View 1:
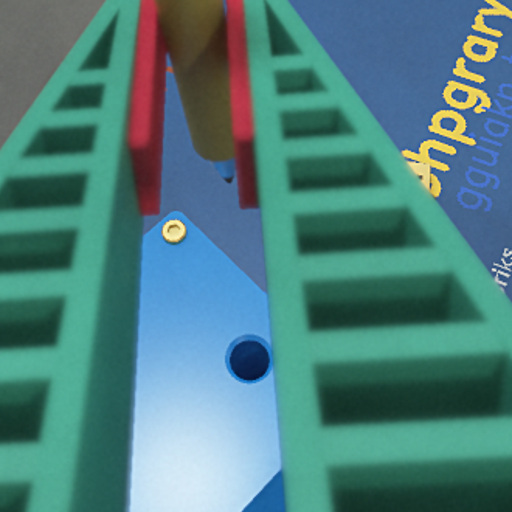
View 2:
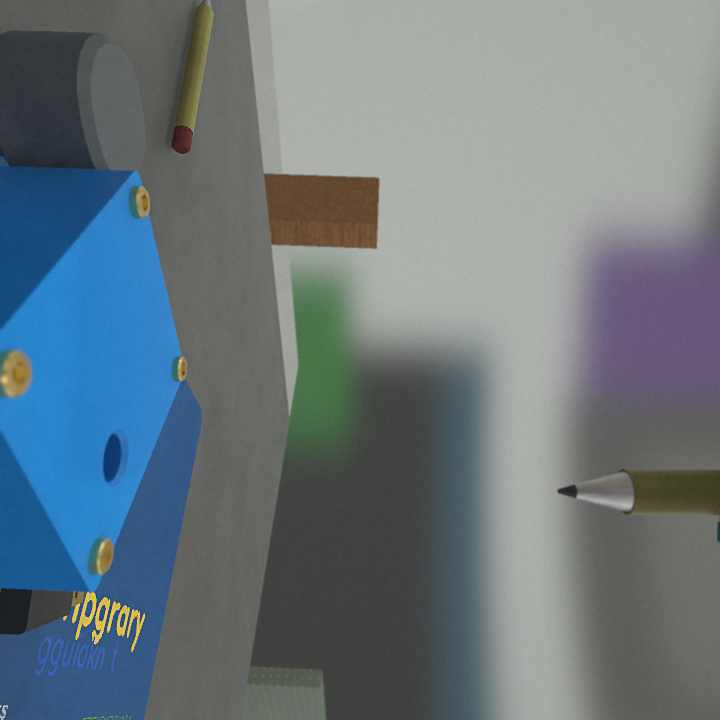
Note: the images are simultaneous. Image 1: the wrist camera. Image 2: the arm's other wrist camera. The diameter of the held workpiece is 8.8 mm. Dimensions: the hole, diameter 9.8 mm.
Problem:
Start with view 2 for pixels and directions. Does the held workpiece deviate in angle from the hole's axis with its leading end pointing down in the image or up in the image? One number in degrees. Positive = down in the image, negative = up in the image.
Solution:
+2.1

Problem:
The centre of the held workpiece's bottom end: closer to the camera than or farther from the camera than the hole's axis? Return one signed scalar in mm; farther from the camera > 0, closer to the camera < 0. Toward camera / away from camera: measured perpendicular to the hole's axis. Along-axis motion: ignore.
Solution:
-2

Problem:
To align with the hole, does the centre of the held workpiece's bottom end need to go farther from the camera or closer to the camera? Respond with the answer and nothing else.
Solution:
farther

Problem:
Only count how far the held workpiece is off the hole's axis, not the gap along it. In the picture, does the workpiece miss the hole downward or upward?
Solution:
It misses downward in the picture.

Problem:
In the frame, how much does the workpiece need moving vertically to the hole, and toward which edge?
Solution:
3 mm, toward the top edge
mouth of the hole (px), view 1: (249, 358)
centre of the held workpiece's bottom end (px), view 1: (229, 181)
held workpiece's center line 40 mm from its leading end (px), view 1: (195, 28)
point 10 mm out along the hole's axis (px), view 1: (246, 343)
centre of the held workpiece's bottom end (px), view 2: (558, 491)
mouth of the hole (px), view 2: (116, 458)
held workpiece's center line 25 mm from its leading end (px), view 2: (685, 491)
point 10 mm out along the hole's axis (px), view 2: (164, 460)
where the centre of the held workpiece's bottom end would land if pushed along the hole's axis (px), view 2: (109, 471)
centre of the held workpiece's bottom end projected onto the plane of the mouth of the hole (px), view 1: (259, 370)
